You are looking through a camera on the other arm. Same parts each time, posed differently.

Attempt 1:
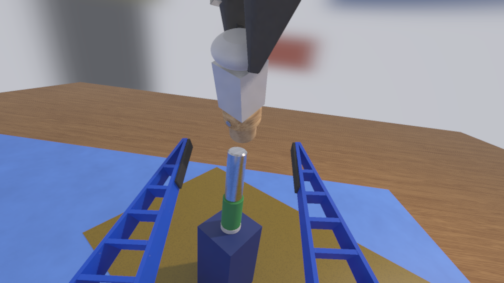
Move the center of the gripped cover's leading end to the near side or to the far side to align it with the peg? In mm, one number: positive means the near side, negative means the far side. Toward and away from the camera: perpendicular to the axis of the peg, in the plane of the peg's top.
2

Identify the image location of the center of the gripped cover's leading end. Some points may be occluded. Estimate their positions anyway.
(242, 132)

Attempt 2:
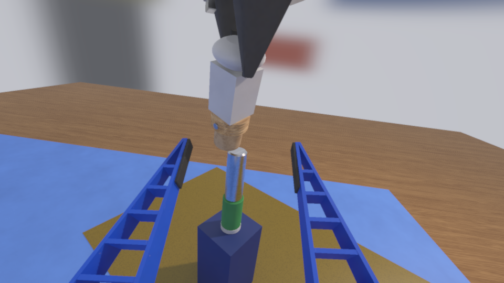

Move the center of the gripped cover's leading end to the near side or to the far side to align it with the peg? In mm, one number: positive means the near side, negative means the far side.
-1

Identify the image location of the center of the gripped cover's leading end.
(227, 141)

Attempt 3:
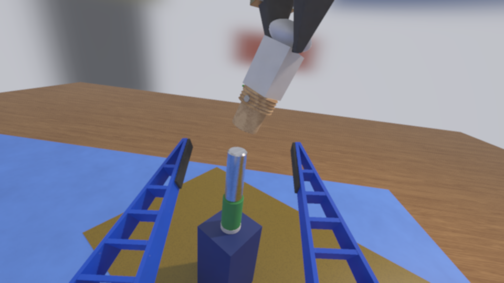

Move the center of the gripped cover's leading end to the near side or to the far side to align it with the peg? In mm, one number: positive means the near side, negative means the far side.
0

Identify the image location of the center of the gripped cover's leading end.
(244, 126)

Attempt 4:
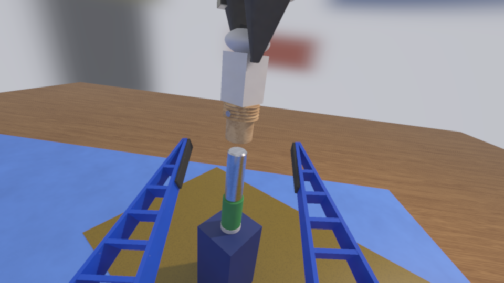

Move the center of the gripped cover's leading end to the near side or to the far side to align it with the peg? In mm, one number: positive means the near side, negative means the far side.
0

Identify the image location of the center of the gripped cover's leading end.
(238, 138)
